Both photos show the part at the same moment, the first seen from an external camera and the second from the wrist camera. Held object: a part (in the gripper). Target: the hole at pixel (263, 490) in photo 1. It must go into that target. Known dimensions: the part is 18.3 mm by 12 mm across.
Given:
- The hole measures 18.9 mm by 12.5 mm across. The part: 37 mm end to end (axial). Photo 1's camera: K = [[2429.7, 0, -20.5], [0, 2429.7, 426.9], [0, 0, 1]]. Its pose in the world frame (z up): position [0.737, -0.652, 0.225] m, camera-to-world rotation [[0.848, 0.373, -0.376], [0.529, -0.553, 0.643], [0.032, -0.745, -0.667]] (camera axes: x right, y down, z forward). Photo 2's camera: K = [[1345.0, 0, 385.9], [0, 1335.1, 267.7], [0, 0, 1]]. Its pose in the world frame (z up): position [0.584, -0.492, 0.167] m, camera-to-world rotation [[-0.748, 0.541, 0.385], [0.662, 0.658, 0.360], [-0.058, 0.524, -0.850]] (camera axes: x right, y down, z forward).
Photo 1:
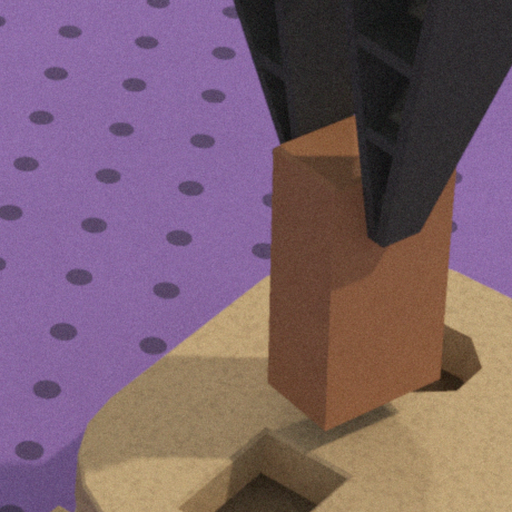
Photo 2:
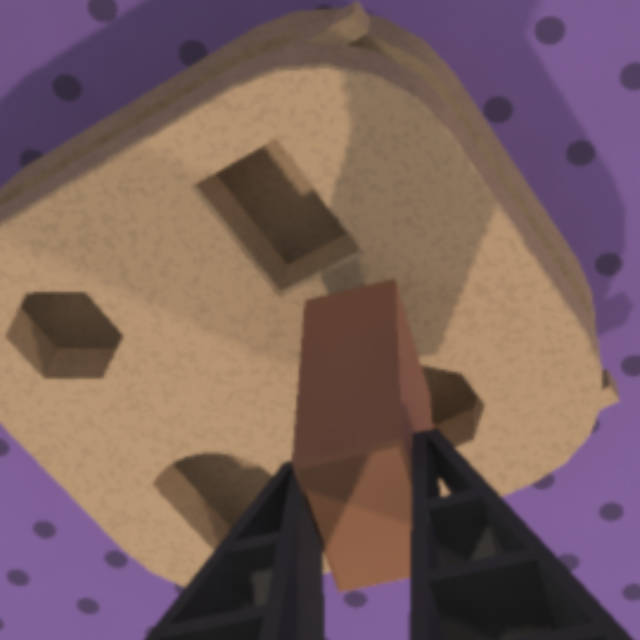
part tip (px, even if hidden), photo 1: (353, 384)
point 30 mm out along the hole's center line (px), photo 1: (292, 302)
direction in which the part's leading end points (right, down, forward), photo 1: [0.06, 0.78, 0.63]
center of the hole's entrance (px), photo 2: (277, 219)
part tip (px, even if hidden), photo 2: (368, 346)
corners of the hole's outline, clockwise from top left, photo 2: (194, 186), (275, 140), (359, 252), (280, 293)
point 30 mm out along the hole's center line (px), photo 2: (242, 354)
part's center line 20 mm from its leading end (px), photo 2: (368, 433)
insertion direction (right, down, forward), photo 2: [0.06, -0.52, 0.85]
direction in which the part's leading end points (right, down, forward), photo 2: [-0.01, -0.46, 0.89]
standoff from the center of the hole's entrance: 4.1 mm
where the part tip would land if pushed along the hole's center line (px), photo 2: (370, 328)
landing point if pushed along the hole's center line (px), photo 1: (349, 408)
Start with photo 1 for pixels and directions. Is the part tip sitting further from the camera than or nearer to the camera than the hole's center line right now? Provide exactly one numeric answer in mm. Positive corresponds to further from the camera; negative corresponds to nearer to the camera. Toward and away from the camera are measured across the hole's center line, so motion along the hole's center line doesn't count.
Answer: 18.2
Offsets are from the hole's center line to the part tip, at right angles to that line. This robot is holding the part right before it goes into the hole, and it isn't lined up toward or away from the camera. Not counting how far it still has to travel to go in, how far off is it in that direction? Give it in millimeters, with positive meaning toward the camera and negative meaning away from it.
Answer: -18.2 mm
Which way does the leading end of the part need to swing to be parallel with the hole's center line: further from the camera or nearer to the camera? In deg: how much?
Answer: 1.8° further
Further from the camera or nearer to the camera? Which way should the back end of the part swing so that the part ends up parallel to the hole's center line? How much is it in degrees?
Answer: 1.8° nearer
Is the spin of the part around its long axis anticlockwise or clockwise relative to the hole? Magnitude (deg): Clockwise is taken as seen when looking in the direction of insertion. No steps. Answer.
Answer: 18.0° clockwise
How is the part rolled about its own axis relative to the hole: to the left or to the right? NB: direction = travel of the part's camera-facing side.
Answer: left
